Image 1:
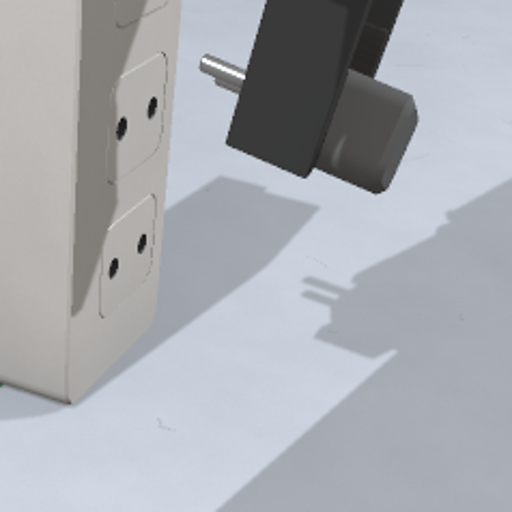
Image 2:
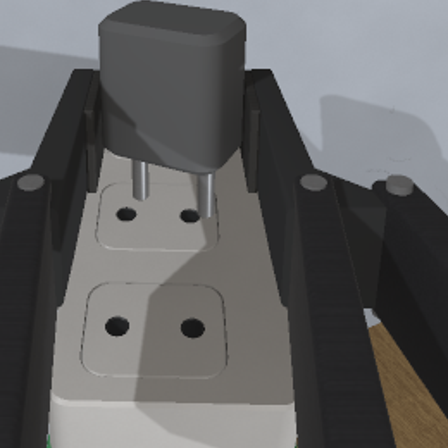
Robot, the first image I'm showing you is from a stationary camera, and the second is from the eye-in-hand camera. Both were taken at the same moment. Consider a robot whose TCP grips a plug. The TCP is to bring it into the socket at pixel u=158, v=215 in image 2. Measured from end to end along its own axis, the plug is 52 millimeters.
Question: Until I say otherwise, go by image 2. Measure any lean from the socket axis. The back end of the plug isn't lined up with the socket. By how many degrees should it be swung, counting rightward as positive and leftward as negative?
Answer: +2°
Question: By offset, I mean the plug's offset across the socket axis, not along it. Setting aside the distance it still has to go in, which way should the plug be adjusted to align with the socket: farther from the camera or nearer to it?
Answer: Farther
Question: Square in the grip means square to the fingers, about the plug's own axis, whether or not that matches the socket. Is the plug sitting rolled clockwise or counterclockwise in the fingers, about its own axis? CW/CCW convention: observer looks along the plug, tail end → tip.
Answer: Clockwise
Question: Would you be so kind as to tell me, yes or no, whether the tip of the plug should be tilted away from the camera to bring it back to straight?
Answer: Yes
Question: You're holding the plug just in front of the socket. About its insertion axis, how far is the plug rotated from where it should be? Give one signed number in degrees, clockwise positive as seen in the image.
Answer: +26°
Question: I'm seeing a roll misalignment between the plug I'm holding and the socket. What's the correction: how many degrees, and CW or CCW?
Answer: 26° CCW
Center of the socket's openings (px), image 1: x=137, y=118
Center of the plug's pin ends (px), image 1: x=210, y=69
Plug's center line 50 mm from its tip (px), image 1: x=392, y=146
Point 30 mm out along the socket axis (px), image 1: x=240, y=143
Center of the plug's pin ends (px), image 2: x=172, y=205
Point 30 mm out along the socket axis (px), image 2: x=160, y=134
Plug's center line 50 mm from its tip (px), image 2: x=172, y=25
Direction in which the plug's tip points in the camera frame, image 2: [0.00, 0.94, 0.35]
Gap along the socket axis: 20.7 mm
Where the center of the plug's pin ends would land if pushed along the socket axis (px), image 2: x=170, y=261
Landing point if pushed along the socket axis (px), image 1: x=135, y=51
